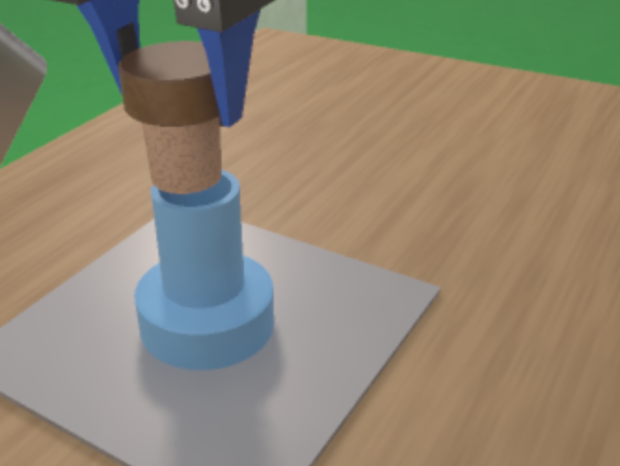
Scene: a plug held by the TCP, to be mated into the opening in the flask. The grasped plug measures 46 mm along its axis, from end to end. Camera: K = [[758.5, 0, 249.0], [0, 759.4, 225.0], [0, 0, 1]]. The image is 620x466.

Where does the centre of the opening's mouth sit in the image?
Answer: [195, 187]
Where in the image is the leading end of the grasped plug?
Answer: [186, 176]
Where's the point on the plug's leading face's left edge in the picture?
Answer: [151, 179]
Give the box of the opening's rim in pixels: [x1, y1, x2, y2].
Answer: [158, 170, 231, 206]
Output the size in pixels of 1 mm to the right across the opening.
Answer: 2.6
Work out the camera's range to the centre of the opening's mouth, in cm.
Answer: 29.7 cm
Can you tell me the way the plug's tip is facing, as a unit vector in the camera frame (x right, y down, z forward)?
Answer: [0.04, 0.84, 0.54]
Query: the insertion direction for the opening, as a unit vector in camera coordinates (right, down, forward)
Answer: [0.04, 0.84, 0.54]
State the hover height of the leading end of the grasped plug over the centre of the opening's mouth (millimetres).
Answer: 7.8
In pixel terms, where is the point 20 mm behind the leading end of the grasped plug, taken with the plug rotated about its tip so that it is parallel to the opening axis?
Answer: [182, 127]
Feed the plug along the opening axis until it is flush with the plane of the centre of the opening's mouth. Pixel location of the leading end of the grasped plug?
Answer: [188, 193]
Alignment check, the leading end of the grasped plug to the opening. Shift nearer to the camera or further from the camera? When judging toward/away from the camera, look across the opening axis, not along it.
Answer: Further
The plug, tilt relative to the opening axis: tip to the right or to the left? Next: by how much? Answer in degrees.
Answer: 0 degrees
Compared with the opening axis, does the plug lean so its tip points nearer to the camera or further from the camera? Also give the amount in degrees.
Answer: 0 degrees
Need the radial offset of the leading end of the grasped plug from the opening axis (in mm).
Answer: 5.3
